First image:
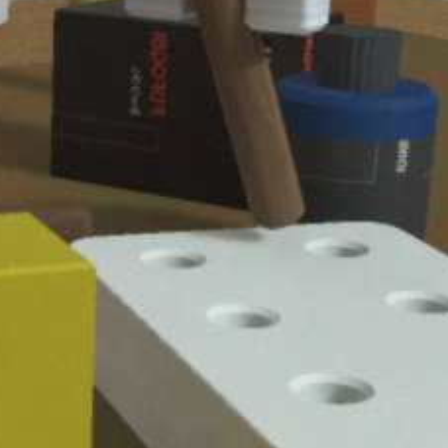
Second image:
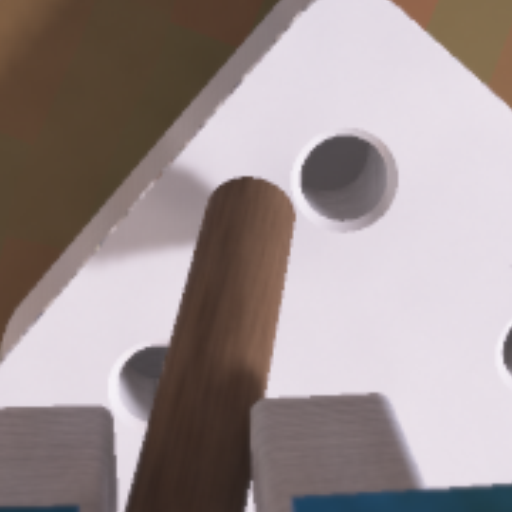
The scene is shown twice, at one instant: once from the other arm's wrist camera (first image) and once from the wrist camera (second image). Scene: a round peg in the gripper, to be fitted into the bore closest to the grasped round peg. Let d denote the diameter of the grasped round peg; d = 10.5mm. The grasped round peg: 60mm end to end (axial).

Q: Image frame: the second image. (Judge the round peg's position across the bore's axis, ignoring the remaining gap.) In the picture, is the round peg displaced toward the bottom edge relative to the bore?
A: Yes

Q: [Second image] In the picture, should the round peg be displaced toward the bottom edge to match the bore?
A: No

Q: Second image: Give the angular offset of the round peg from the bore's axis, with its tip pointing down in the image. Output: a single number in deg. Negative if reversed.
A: -18

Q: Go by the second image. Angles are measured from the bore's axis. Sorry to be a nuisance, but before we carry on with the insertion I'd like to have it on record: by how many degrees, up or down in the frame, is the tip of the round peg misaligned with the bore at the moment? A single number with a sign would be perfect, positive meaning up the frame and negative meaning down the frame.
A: +18°

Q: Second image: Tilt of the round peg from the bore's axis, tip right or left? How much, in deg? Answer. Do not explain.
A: Right, 10°
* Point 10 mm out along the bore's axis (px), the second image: (356, 199)
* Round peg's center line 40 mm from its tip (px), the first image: (231, 35)
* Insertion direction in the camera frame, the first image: [-0.03, 0.94, 0.35]
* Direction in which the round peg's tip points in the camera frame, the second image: [0.11, -0.54, 0.83]
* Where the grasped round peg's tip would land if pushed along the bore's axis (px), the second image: (249, 201)
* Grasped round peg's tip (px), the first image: (280, 218)
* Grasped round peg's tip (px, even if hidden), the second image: (251, 210)
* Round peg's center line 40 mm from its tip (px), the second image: (201, 438)
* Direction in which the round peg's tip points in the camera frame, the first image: [0.28, 0.82, 0.50]
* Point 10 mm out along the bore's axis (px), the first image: (340, 199)
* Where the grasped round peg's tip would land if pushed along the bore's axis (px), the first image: (278, 240)
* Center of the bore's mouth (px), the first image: (336, 247)
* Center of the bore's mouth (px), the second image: (345, 180)
